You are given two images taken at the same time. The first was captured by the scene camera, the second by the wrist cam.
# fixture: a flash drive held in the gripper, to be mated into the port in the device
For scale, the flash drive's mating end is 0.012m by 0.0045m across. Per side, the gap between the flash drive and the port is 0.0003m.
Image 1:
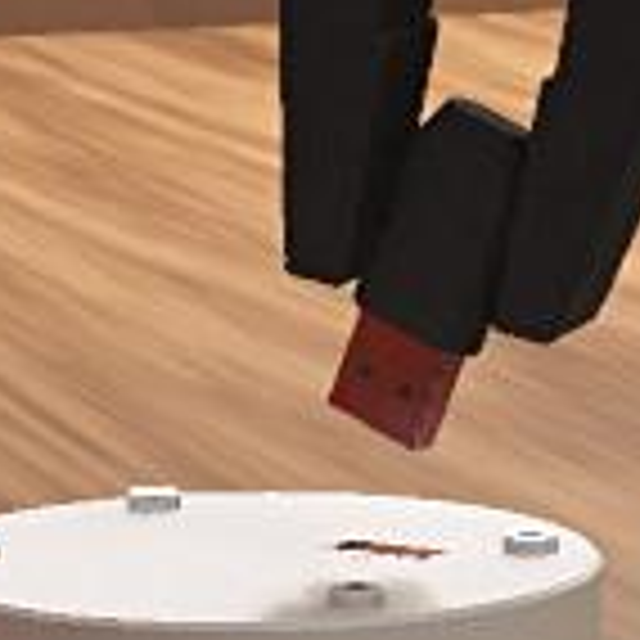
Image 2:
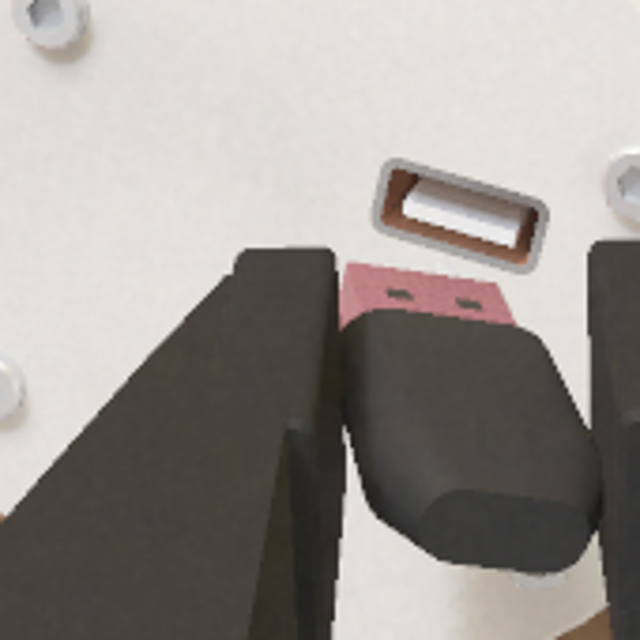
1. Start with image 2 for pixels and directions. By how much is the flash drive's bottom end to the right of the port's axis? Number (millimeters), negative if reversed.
-0.2
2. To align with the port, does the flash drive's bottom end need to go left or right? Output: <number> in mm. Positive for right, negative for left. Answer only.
+0.2
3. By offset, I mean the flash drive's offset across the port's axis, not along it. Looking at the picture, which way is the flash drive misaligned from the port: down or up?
Down
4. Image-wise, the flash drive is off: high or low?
Low
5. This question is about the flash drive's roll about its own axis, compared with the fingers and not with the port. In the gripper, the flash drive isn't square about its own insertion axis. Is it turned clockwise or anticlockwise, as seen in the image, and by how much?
clockwise, 14°
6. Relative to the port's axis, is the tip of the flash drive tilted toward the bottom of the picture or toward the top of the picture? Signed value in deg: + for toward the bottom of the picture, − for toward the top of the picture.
-1
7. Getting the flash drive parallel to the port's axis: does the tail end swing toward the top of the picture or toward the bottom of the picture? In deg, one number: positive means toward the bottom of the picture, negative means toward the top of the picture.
-1
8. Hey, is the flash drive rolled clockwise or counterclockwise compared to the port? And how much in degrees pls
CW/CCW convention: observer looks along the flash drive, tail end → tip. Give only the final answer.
0 degrees
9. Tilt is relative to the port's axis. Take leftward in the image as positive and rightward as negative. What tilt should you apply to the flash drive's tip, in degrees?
-22°
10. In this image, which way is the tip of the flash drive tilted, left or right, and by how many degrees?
Left, 22 degrees
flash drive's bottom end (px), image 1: (379, 426)
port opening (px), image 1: (388, 549)
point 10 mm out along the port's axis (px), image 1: (387, 459)
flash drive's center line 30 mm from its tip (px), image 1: (469, 177)
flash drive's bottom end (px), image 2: (416, 298)
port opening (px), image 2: (459, 216)
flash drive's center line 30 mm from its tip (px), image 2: (484, 478)
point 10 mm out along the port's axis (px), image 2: (431, 258)
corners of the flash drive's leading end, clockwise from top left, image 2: (345, 259), (499, 282), (486, 335), (333, 314)
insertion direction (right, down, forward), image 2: [0.20, -0.31, 0.93]
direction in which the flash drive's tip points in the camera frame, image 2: [-0.17, -0.34, 0.93]
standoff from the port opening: 14.0 mm
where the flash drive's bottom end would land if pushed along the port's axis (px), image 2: (456, 236)
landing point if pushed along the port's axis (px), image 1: (381, 552)
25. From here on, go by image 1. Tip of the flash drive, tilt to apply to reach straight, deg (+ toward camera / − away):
9°
